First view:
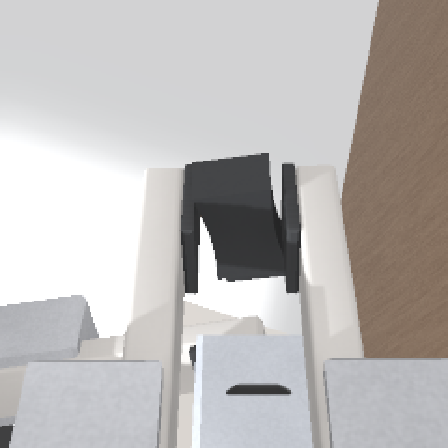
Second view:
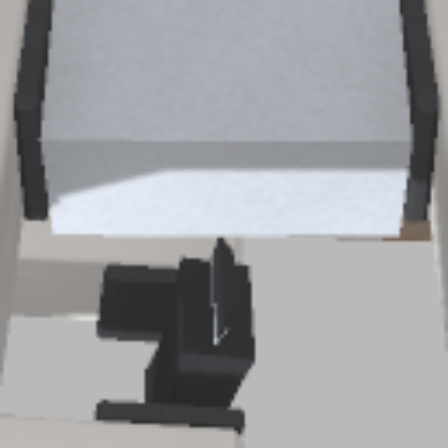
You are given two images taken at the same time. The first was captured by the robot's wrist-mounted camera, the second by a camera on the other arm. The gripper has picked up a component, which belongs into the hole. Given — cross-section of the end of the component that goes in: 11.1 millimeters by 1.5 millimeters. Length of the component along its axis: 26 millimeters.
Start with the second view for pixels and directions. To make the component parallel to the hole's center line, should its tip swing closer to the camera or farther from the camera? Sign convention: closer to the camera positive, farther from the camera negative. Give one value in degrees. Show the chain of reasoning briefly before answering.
Tip at (228, 276)
20 mm back along its center line: (188, 391)
If it were straight, that would be at (227, 366)
The difference has a component of 28.5 px closer to the camera
At about 8.49 px/mm, that's 28.5 / 8.49 = 3.4 mm
Its back end leans asin(3.4 / 20) = 10° that way, so its tip points farther from the camera
Final answer: +10
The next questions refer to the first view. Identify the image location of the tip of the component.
(257, 275)
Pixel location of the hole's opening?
(258, 389)
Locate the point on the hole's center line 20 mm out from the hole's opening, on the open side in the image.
(258, 307)
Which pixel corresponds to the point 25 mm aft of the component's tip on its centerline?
(231, 179)
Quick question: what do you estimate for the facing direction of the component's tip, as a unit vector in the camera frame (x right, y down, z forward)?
[0.20, 0.75, 0.63]
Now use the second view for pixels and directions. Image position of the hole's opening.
(225, 128)
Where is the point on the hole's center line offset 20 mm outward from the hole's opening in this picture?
(225, 241)
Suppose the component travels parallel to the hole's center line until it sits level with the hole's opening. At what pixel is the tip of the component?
(228, 128)
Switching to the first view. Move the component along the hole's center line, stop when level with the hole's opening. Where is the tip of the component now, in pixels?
(258, 387)
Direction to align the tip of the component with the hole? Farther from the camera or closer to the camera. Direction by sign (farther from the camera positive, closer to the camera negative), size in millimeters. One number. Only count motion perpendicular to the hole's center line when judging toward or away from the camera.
-0.3
